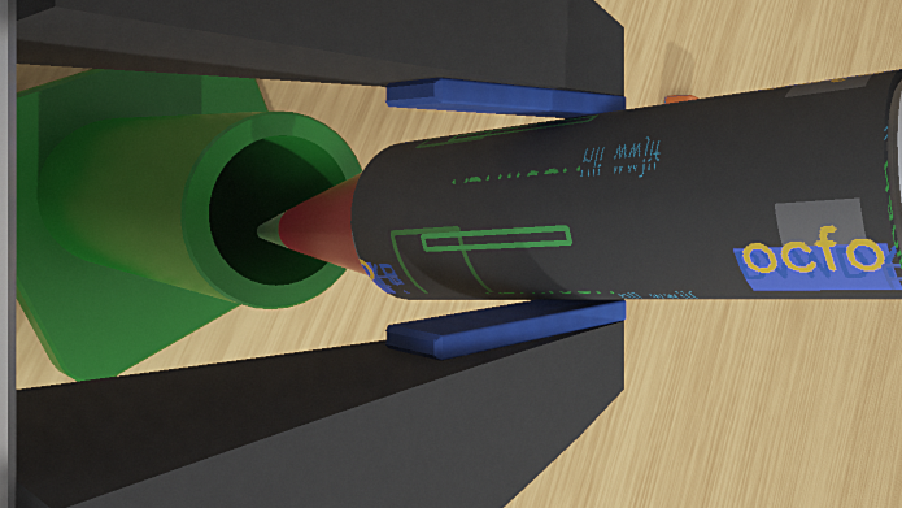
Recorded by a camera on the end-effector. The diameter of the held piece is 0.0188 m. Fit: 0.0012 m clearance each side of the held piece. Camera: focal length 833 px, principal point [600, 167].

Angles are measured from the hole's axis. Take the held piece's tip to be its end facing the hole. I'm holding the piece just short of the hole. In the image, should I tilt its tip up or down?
Up
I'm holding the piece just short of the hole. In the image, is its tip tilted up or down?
Down
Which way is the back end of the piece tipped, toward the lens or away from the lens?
Away from the lens
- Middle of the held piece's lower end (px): [262, 231]
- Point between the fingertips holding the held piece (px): [600, 206]
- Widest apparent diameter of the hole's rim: 151 px
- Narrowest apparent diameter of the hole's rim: 140 px
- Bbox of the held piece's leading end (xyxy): [256, 224, 268, 238]
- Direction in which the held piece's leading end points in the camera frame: [-0.83, 0.09, 0.54]
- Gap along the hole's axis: 0.3 mm
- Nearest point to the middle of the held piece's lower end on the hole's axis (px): [285, 210]
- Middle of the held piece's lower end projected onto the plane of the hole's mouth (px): [261, 231]
